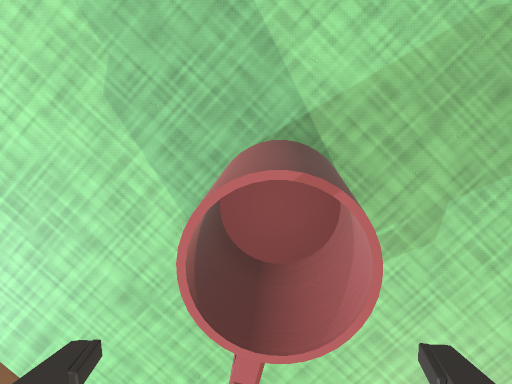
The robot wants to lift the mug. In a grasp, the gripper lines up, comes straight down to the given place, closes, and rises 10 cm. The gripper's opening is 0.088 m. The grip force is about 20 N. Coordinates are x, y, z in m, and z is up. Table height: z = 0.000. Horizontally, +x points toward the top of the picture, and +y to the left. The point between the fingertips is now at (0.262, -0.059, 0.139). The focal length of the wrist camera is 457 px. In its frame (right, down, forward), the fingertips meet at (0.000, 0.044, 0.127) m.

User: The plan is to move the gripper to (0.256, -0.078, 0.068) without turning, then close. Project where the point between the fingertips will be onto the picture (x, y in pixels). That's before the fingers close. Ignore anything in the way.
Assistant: (308, 274)

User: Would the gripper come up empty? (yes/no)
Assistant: yes

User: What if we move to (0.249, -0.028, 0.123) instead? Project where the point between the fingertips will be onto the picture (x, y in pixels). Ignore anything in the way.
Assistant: (163, 357)

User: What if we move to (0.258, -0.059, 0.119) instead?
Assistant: (260, 327)
